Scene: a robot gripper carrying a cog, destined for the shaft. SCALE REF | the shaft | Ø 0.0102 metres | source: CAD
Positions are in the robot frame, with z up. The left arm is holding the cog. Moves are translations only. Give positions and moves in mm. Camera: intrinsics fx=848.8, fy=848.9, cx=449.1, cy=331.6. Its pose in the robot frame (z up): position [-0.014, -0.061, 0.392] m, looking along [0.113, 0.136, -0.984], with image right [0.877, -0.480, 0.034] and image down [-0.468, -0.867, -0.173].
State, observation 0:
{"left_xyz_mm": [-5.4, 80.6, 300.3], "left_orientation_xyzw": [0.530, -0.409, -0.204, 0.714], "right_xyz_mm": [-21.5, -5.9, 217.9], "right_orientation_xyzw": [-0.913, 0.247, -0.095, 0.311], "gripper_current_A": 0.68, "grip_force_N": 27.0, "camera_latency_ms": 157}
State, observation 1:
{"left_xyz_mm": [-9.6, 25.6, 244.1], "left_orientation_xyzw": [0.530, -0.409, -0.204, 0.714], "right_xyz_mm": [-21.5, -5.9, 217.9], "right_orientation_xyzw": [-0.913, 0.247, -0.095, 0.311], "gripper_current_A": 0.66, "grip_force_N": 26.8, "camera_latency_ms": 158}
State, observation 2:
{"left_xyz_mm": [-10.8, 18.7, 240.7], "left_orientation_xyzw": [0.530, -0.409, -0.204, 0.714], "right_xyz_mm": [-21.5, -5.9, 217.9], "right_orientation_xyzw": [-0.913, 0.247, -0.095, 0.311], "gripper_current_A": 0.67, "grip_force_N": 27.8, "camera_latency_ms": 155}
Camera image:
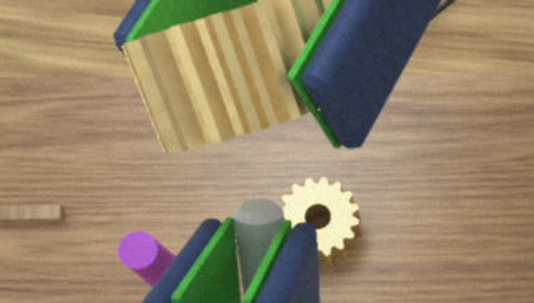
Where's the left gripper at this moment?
[-10.8, 18.7, 240.7]
